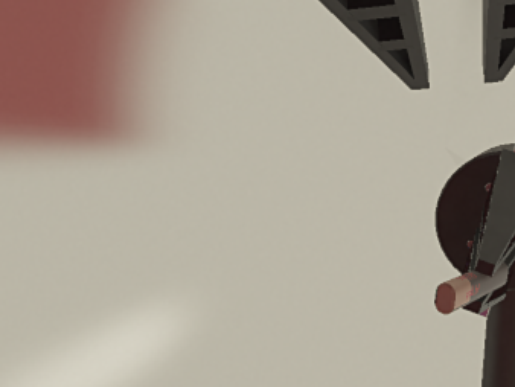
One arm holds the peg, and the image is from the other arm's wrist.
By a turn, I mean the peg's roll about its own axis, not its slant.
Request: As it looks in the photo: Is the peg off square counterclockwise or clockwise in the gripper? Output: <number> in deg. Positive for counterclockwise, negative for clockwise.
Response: 11

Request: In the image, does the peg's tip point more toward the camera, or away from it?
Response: Toward

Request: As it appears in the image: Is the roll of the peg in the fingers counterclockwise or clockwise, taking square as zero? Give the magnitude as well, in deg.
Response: 11° counterclockwise

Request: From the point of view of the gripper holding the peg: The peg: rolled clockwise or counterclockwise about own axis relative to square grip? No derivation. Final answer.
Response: Clockwise

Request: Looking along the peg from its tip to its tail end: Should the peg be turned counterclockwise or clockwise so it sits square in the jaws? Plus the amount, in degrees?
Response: 11° clockwise
